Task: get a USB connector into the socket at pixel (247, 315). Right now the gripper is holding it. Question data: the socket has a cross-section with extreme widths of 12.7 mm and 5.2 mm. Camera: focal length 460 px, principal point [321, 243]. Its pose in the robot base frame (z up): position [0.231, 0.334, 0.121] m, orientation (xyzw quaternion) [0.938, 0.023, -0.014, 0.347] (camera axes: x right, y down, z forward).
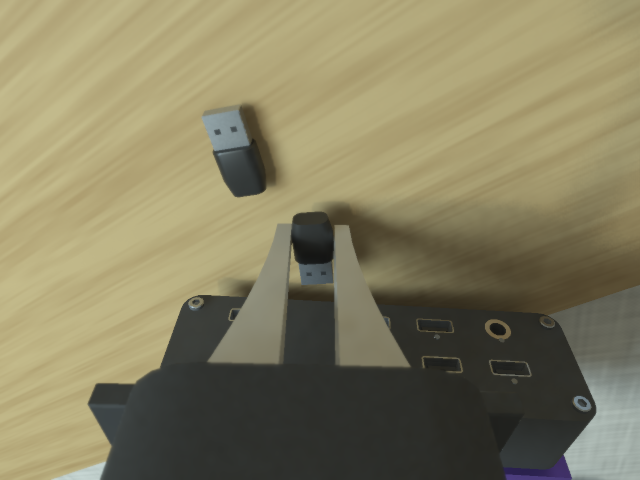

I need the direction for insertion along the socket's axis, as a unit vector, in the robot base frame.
[0.00, -1.00, 0.00]
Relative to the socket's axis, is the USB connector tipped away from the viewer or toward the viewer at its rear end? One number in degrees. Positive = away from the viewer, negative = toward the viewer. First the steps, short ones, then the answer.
If it were straight, the USB connector would be seen about 45° from end-on
It's seen about 45° from end-on
Its rear end leans 45 - 45 = 0°
=> 0
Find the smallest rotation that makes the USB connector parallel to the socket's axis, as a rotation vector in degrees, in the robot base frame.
[0, 0, -7]
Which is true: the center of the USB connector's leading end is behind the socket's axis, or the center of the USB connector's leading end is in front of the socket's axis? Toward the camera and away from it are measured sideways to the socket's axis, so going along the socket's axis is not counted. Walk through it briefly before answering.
Tip at [317, 280], socket at [247, 315]
Gap along the axis ≈ 12.1 mm
Pushed straight in, it lands at [316, 302]
Its miss has a component of 10.5 px away from the viewer
Scale that way ≈ 1.96 px/mm
Offset = 10.5 / 1.96 = 5.4 mm
=> behind
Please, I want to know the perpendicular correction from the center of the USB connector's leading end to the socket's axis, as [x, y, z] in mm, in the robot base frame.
[-26.0, 0.0, 8.8]
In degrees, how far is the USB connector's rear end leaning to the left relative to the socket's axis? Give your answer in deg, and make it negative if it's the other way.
7
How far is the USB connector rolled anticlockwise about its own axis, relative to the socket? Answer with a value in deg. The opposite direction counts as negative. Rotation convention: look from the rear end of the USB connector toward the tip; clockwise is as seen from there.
2
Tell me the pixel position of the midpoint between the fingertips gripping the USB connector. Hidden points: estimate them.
[313, 231]
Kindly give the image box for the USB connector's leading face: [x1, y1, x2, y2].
[301, 275, 333, 285]
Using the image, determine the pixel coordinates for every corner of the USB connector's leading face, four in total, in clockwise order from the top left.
[302, 277], [333, 275], [333, 283], [301, 285]
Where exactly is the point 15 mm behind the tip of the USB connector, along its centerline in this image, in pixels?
[314, 250]
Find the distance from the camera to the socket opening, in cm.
17.9 cm
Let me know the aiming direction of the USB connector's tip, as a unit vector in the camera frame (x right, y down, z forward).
[0.08, 0.76, 0.65]
